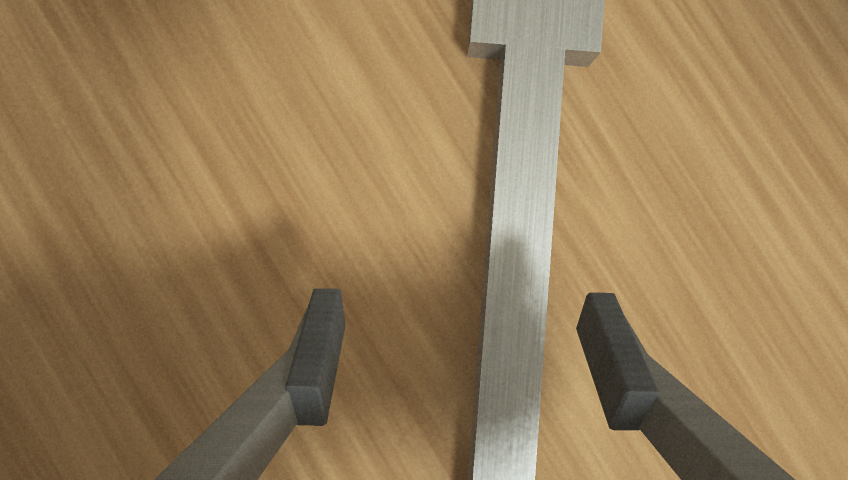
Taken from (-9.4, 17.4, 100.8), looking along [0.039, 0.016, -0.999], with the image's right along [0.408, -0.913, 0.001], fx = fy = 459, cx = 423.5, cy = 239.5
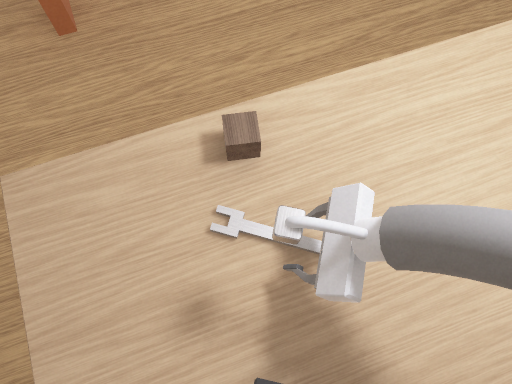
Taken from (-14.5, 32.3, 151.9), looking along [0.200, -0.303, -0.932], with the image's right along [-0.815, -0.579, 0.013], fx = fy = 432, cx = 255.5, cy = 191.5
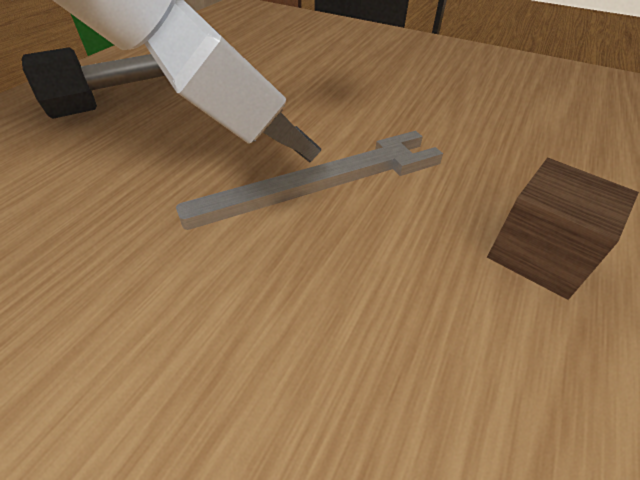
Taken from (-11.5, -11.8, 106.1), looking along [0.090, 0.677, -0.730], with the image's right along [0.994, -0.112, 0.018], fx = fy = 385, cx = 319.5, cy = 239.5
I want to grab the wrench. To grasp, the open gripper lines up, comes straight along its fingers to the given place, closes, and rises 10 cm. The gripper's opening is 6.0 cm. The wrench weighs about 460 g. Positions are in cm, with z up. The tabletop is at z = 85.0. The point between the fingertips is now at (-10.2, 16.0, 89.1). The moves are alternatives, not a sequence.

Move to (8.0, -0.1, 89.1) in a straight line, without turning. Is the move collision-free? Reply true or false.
false

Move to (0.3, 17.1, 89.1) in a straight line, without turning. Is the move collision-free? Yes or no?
Yes

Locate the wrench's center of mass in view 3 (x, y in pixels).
(328, 175)

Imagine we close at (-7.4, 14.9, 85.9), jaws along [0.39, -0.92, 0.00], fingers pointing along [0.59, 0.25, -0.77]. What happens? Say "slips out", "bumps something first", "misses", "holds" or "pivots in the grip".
holds
